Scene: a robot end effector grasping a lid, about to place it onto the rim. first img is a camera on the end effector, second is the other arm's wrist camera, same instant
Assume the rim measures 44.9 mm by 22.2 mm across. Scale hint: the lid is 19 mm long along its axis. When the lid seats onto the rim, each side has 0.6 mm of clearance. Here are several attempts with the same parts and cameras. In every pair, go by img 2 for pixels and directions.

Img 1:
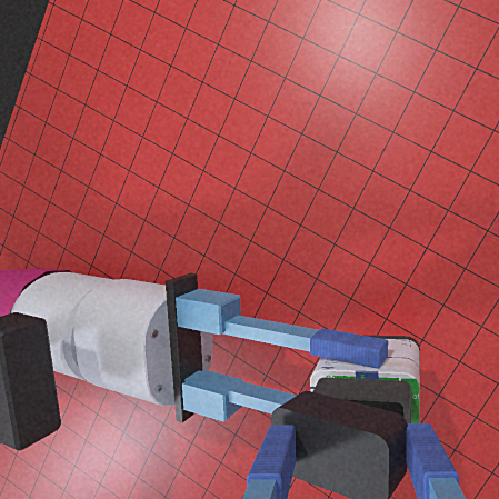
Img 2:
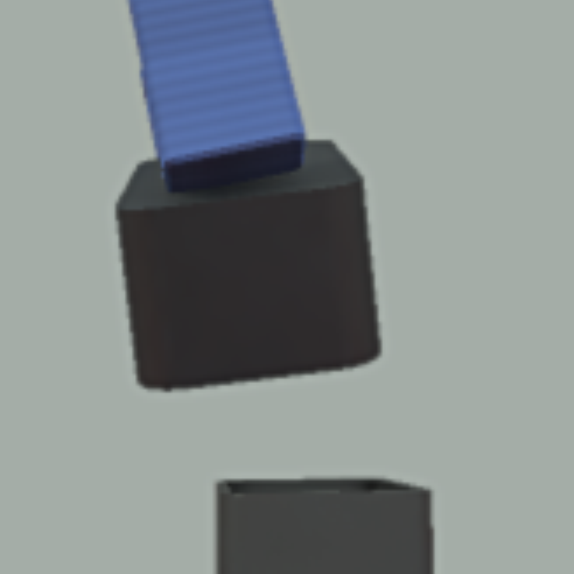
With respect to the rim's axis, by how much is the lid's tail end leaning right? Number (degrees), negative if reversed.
-5.7
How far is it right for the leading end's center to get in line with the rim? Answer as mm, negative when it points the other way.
6
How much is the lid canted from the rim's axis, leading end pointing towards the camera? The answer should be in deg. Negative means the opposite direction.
-18.3
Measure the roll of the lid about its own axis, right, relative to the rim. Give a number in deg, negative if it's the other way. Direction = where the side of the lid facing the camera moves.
-1.5
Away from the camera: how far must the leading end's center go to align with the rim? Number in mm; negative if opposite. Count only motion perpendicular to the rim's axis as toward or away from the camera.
1
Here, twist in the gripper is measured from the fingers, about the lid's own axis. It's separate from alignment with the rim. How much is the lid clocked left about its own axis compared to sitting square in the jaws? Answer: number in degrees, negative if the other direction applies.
2.0
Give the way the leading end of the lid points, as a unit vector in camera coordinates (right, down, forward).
[0.11, 0.99, 0.11]

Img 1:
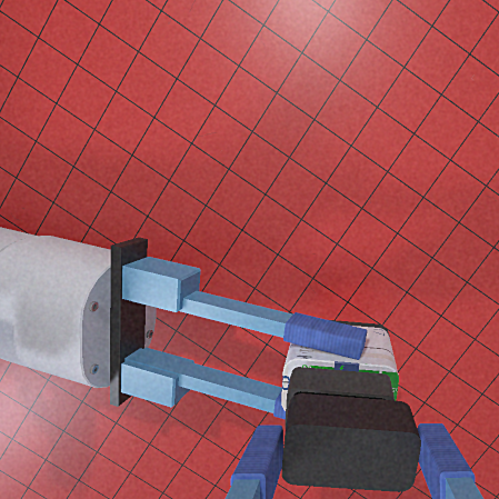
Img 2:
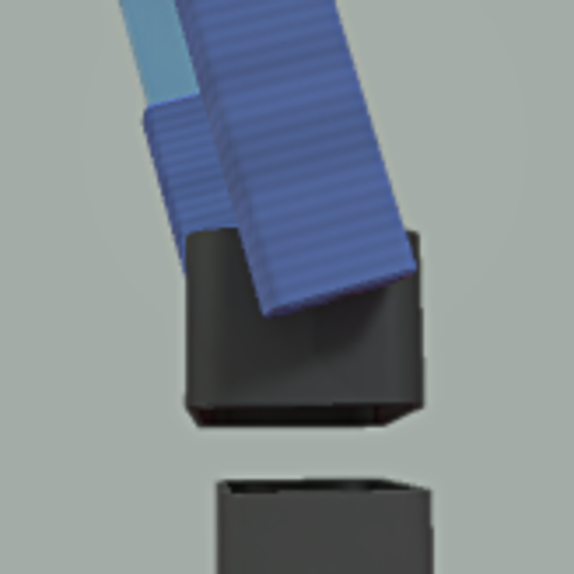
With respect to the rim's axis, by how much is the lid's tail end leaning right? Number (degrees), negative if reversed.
0.1
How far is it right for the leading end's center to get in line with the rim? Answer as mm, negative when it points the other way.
1
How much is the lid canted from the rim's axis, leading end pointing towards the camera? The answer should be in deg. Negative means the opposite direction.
2.4
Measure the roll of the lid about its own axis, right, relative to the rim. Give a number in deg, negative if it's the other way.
-1.4
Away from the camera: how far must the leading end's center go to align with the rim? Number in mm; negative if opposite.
-3
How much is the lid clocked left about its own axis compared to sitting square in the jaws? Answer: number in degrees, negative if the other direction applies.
7.3
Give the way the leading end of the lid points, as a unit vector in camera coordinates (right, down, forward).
[0.01, 0.97, -0.25]
